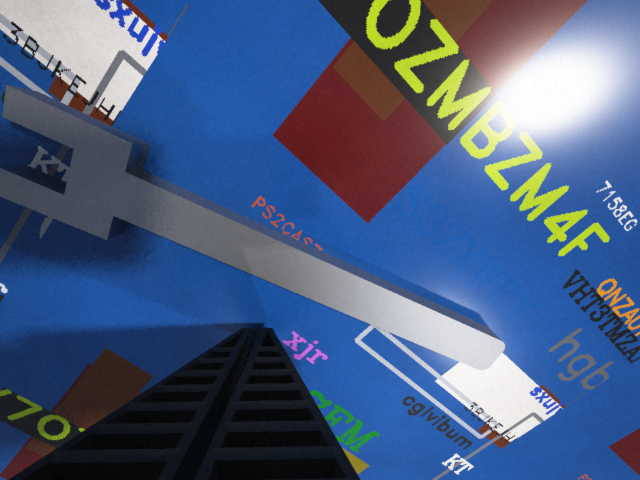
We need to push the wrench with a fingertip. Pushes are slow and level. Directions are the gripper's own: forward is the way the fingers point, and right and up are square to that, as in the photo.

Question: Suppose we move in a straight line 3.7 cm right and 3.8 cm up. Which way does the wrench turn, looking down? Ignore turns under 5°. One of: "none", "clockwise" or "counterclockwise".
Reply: counterclockwise
